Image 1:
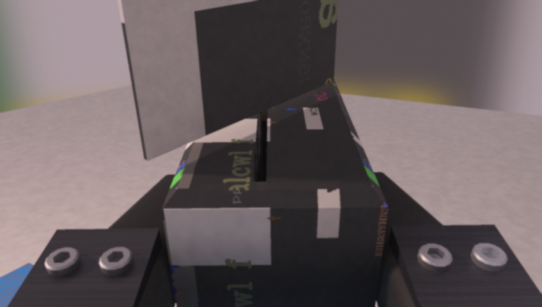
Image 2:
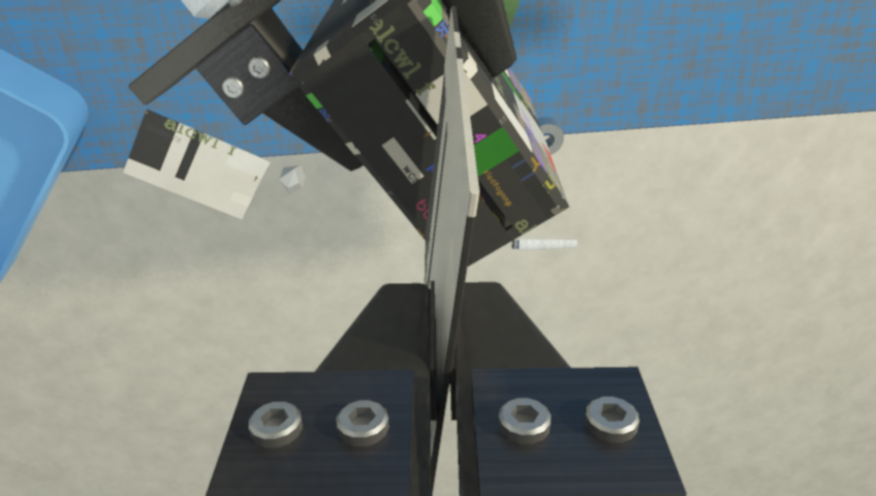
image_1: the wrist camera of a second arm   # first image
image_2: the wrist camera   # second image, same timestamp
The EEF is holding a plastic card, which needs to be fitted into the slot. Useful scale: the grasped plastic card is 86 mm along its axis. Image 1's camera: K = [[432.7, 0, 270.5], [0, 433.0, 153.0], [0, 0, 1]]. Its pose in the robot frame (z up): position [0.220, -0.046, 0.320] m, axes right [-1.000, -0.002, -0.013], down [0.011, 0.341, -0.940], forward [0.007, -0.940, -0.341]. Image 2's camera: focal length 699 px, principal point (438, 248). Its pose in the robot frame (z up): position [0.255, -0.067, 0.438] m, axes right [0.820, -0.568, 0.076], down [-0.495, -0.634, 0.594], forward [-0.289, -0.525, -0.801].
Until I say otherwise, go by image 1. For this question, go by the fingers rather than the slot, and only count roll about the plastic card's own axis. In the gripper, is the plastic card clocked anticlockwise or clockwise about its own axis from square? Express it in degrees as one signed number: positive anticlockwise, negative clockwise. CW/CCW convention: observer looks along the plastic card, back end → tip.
-7

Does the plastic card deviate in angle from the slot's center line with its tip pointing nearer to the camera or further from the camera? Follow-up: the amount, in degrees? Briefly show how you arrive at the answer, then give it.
Tip at (257, 112)
20 mm back along its center line: (254, 11)
If it were straight, that would be at (254, 11)
The difference has a component of 0.0 px further from the camera
At about 0.9 px/mm, that's 0.0 / 0.9 = 0.0 mm
Its back end leans asin(0.0 / 20) = 0° that way
Answer: 0°

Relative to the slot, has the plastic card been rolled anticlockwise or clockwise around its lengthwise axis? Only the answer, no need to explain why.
Clockwise

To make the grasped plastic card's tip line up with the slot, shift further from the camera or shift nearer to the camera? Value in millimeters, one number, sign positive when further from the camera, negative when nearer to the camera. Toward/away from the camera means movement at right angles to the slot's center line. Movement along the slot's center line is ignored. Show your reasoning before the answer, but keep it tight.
Image 1: tip at (257, 112), slot at (262, 115)
Image 2: tip at (439, 131), slot at (445, 142)
Let g be the gap along the axis, d the offset away from image 1's camera, and s the offset to the right in image 1
s ≈ -1.0 mm
In image 1 it looks 0.5 mm out along the axis: 0.93 g + 0.38 d = 0.5
In image 2 it looks -2.5 mm out along the axis: 0.37 g + 0.76 d + 0.53 s = -2.5
Solving: g = 2.0 mm, d = -3.6 mm
Answer: 3.6
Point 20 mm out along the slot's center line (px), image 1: (260, 19)
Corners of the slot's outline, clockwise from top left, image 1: (260, 76), (268, 76), (266, 180), (252, 181)
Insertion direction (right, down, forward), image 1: [0.01, 0.89, 0.46]
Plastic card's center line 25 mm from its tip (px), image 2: (440, 178)
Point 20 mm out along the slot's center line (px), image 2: (446, 179)
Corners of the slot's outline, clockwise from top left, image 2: (367, 45), (375, 39), (512, 226), (505, 230)
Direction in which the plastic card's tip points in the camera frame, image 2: [0.00, -0.51, 0.86]
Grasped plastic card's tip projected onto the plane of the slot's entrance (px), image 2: (439, 127)
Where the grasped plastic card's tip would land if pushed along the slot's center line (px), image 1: (258, 121)
